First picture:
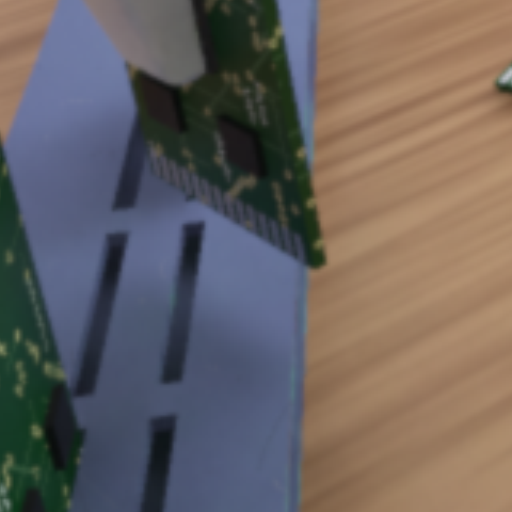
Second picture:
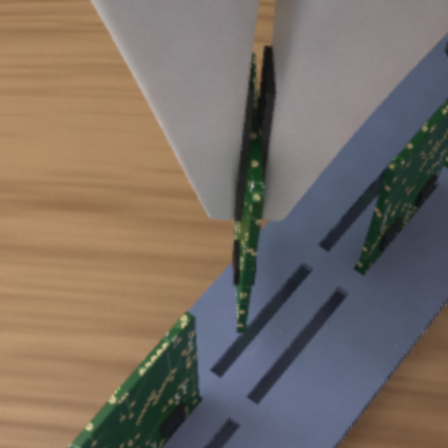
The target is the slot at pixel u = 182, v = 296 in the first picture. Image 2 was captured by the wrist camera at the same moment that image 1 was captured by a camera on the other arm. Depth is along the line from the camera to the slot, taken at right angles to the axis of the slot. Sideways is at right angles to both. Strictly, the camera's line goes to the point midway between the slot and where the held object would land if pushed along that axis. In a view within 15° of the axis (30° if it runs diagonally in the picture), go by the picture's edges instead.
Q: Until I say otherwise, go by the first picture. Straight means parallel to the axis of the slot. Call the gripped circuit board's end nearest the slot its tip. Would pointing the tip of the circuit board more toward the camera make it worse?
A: No

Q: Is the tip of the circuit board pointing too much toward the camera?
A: No

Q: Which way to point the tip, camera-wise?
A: Toward the camera.

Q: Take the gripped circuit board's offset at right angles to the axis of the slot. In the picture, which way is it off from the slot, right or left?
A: right

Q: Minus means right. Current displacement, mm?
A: -7.2 mm

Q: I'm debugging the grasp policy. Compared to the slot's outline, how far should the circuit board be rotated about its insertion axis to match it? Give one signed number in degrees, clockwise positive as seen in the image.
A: 39°

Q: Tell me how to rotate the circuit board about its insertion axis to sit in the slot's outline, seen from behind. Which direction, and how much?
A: Clockwise, 39 degrees

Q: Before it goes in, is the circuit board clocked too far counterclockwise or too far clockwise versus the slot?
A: counterclockwise

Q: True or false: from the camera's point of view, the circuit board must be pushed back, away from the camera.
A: True
